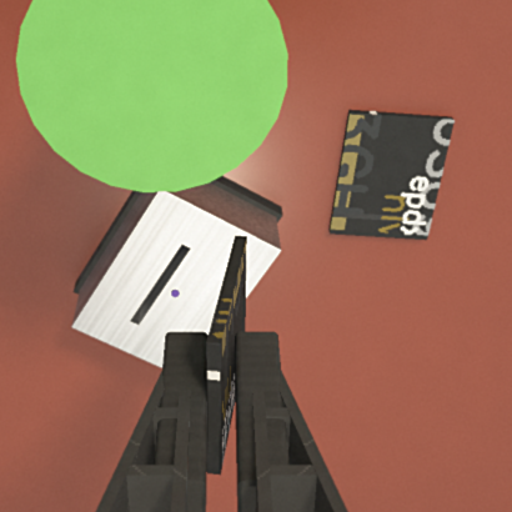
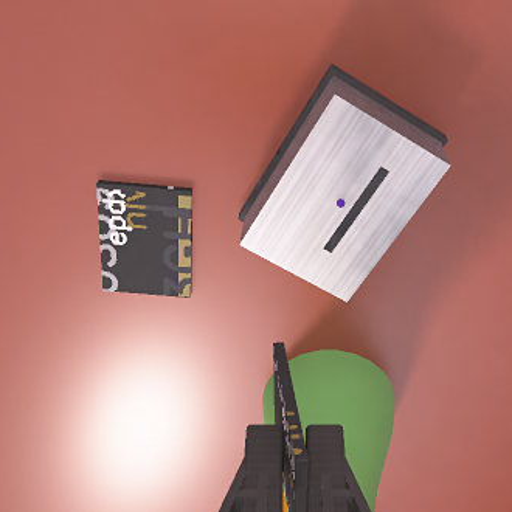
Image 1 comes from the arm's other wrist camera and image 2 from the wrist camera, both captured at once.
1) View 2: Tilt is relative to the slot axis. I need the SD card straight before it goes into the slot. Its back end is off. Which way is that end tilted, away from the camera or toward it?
Away from the camera.
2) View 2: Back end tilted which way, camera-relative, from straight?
Away from the camera.
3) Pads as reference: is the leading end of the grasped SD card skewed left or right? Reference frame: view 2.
Left
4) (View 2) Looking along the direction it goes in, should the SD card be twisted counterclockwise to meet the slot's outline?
No.
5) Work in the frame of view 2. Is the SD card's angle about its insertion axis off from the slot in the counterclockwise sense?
Yes.
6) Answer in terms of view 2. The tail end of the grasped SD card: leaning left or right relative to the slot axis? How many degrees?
Right, 9°
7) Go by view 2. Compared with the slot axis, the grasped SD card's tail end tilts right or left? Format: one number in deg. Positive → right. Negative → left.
9
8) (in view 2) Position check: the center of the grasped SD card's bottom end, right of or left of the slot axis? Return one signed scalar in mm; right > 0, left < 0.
-17.2
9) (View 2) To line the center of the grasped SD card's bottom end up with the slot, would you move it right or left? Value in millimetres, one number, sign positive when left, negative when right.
-17.2
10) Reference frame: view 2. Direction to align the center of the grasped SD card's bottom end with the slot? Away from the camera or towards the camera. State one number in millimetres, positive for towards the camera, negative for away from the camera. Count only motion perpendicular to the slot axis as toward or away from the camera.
22.4
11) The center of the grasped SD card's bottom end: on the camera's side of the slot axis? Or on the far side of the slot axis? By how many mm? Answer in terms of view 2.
Far side, 22.4 mm
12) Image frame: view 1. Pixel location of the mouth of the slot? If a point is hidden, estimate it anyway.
[159, 285]
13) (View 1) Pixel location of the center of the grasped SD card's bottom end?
[240, 294]
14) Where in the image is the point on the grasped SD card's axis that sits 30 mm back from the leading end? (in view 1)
[215, 403]
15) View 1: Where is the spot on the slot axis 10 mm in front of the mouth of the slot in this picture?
[157, 311]
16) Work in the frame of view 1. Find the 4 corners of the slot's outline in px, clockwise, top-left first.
[181, 243], [191, 248], [138, 325], [129, 321]
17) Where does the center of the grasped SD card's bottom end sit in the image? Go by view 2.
[278, 387]
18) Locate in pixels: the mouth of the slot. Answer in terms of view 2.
[355, 211]
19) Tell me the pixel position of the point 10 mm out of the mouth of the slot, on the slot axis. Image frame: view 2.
[357, 230]
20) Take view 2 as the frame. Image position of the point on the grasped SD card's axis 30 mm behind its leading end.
[299, 500]
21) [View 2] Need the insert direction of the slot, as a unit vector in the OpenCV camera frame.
[0.02, -0.54, 0.84]
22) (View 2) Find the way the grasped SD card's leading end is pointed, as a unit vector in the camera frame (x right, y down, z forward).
[-0.14, -0.57, 0.81]
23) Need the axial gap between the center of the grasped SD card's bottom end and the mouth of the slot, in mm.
36.7 mm
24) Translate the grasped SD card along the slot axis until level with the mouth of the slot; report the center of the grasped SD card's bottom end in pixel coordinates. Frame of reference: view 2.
[284, 295]
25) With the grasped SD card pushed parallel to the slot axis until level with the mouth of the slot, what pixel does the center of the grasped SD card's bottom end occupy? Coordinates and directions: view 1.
[233, 195]
